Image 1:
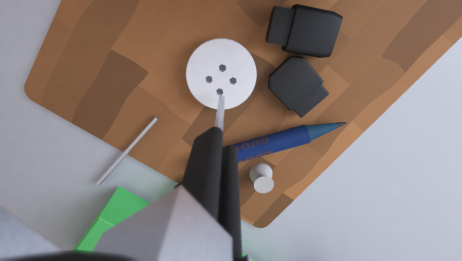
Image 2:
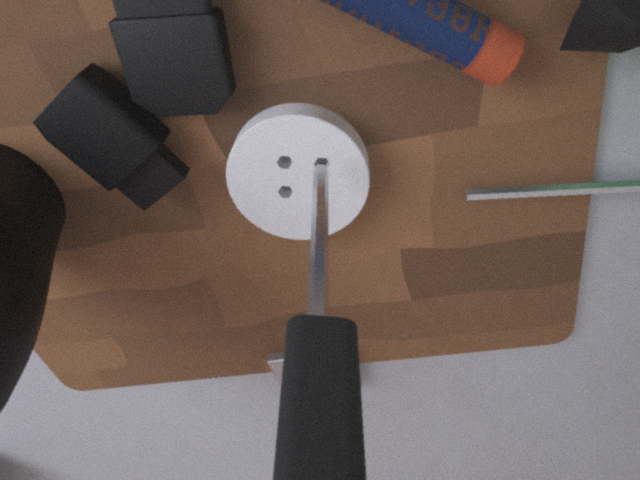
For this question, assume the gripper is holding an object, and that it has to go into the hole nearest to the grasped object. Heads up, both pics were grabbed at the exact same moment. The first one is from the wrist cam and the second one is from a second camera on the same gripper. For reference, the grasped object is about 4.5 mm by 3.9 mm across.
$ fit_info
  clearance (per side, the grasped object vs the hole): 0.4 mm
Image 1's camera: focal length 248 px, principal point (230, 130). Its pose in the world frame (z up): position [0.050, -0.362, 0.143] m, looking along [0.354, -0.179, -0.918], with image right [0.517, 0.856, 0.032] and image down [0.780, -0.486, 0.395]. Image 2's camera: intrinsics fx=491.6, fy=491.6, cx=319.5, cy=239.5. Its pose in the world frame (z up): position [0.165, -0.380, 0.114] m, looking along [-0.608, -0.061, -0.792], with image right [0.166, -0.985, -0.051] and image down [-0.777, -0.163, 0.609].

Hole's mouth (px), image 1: (219, 92)
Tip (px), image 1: (222, 98)
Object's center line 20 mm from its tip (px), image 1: (221, 107)
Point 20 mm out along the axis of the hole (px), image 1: (219, 100)
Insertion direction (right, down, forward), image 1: [-0.03, -0.40, 0.92]
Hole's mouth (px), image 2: (322, 164)
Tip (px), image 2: (321, 169)
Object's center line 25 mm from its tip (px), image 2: (320, 215)
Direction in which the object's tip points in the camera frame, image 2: [0.01, -0.61, 0.79]
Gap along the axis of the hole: 8 mm
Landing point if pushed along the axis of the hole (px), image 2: (322, 157)
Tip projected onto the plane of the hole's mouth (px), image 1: (222, 94)
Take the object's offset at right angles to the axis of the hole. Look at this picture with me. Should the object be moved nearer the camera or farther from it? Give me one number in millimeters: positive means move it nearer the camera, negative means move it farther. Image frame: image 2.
-3 mm
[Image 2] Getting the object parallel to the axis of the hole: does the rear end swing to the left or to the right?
Left
